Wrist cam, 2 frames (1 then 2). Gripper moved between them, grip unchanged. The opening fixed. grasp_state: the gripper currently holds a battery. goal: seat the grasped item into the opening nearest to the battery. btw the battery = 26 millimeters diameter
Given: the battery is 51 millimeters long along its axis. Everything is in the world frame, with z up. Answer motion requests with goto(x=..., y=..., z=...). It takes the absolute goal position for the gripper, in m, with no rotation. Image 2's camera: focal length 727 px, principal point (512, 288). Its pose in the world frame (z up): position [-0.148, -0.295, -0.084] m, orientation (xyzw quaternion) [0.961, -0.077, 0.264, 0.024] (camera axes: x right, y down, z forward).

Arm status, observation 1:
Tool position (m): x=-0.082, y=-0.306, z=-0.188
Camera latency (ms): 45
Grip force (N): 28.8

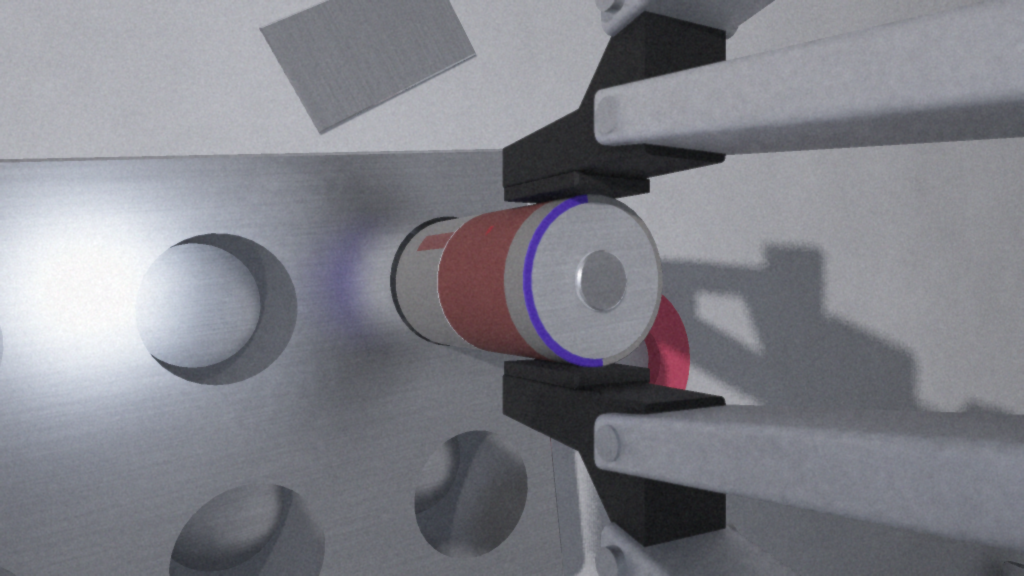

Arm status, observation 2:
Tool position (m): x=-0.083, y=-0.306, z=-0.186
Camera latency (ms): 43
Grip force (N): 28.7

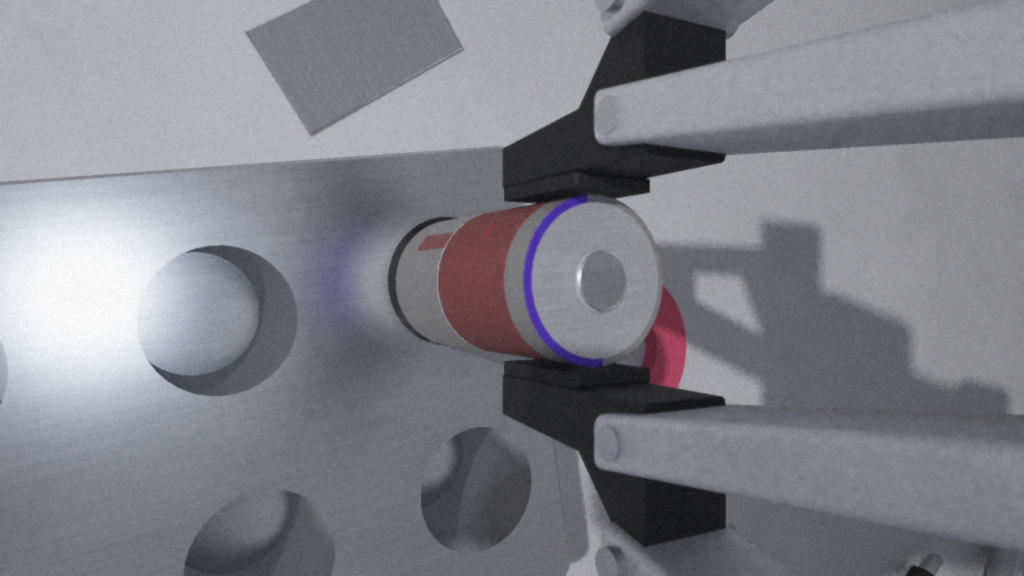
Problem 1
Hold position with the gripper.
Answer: goto(x=-0.083, y=-0.306, z=-0.186)
